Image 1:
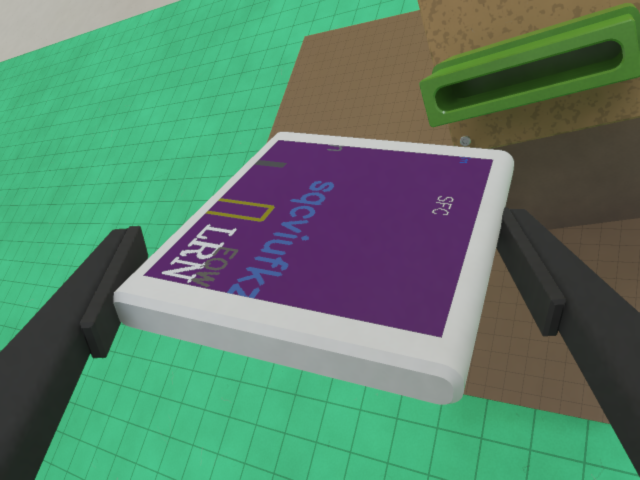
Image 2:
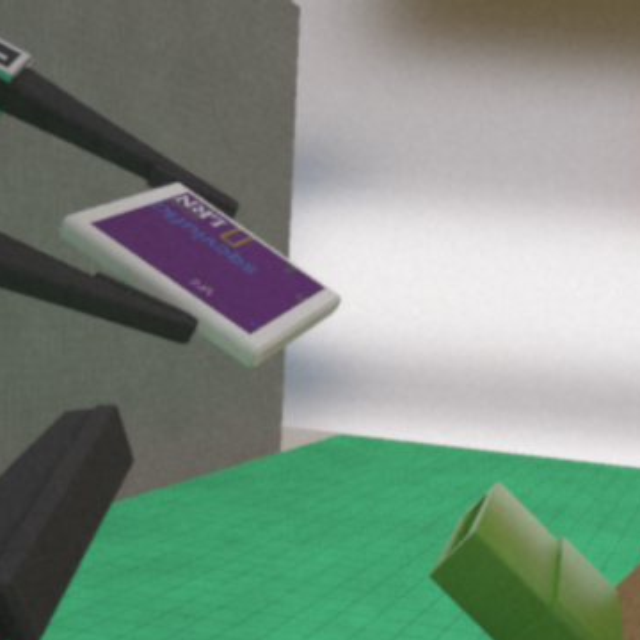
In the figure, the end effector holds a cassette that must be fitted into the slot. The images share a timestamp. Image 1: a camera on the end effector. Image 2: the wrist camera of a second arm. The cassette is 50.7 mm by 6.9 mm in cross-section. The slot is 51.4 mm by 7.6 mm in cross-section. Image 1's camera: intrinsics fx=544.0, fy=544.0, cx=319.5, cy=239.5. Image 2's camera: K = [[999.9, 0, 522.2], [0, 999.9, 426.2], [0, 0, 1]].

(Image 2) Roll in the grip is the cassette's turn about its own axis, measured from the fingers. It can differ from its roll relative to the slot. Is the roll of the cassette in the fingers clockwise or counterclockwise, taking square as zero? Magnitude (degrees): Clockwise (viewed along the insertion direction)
Counterclockwise, 3 degrees
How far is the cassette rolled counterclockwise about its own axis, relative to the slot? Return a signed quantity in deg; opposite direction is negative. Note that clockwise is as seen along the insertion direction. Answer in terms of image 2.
-19
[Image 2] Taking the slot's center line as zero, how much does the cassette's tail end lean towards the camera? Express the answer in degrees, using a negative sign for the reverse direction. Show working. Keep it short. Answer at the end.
If it were straight, the cassette would be seen about 100° from end-on
It's seen about 102° from end-on
Its tail end leans 102 - 100 = 2° farther from the camera, so its leading end points closer to the camera
So: -2
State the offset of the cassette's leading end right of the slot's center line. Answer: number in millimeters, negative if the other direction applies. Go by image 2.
4.7
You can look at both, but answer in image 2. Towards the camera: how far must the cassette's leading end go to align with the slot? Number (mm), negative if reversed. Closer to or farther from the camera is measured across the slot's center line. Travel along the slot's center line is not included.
18.3
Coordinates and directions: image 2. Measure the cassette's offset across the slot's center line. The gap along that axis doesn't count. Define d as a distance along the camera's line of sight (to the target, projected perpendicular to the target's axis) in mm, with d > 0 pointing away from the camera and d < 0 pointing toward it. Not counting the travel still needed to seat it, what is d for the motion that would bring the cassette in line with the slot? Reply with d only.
-18.3
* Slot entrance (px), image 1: (521, 79)
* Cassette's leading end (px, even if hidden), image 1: (385, 153)
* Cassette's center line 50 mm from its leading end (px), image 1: (286, 312)
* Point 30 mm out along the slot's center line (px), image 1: (505, 99)
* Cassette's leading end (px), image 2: (301, 330)
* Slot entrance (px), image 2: (467, 523)
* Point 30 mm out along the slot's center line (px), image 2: (381, 437)
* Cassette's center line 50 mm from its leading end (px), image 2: (144, 221)
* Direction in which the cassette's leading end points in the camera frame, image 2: [0.82, 0.57, 0.02]
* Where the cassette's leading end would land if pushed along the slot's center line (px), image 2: (476, 506)
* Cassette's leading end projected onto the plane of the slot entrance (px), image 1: (456, 95)
